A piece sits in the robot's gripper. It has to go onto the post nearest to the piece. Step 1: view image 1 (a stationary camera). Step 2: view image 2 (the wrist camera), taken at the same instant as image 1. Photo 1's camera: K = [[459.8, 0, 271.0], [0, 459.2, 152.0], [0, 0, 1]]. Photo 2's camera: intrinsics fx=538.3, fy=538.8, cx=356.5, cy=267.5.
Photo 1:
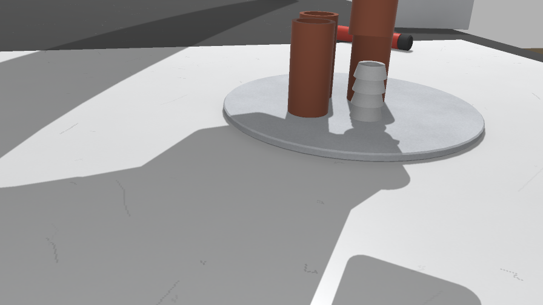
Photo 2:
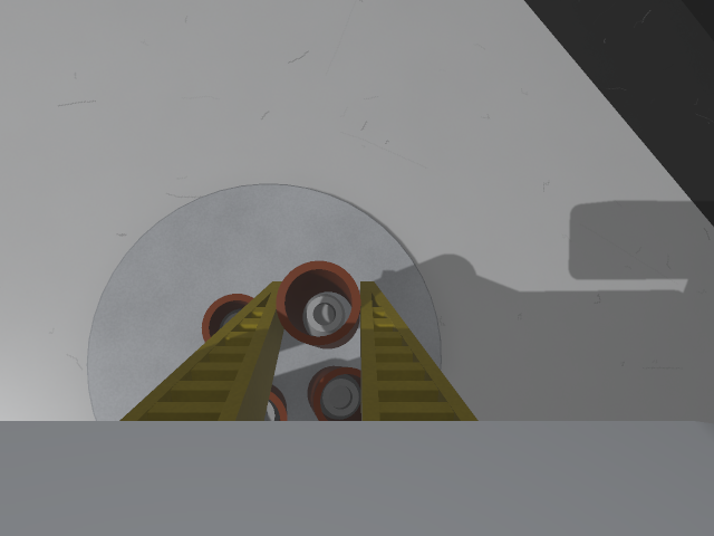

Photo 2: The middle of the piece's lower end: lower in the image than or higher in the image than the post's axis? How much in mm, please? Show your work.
Lower end at (328, 317), post at (324, 313)
Gap along the axis ≈ 11.4 mm
Pushed straight on, it lands at (325, 319)
Its miss has a component of 6.0 px down in the image
Scale that way ≈ 3.21 px/mm
Offset = 6.0 / 3.21 = 1.9 mm
=> 1.9 mm lower
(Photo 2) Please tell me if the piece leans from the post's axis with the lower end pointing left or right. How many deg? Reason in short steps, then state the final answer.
Lower end at (328, 317)
30 mm back along its center line: (321, 307)
If it were straight, that would be at (338, 306)
The difference has a component of 16.7 px left
At about 4.21 px/mm, that's 16.7 / 4.21 = 4.0 mm
Its top leans asin(4.0 / 30) = 8° that way, so its lower end points right
=> 8° right
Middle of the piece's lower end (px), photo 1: (370, 36)
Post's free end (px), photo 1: (371, 63)
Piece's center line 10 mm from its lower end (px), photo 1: (373, 11)
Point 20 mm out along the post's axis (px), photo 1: (377, 15)
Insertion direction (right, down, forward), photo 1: [-0.03, 0.91, 0.40]
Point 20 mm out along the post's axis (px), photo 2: (329, 307)
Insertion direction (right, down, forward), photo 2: [-0.13, 0.17, 0.98]
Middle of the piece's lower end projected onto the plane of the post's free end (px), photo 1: (367, 63)
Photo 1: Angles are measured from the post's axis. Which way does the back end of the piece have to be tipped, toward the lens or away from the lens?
Toward the lens
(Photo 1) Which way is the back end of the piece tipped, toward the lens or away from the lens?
Away from the lens
